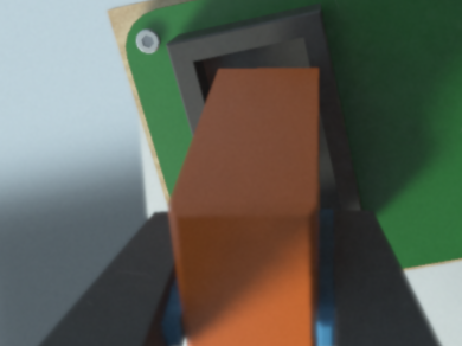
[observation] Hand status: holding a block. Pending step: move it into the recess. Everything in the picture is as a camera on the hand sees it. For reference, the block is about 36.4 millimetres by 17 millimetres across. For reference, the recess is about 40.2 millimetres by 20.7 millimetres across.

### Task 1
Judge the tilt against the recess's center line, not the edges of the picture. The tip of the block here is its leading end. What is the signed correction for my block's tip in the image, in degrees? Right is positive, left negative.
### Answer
2°

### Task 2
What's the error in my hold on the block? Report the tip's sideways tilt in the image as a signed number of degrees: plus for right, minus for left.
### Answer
-2°

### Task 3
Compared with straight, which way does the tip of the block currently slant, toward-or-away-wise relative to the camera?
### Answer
Toward the camera

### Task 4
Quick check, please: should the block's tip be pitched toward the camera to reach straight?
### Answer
No

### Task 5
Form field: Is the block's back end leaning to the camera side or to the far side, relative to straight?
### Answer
The back end leans 9° to the far side.

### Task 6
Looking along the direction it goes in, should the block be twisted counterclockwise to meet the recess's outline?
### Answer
Yes.
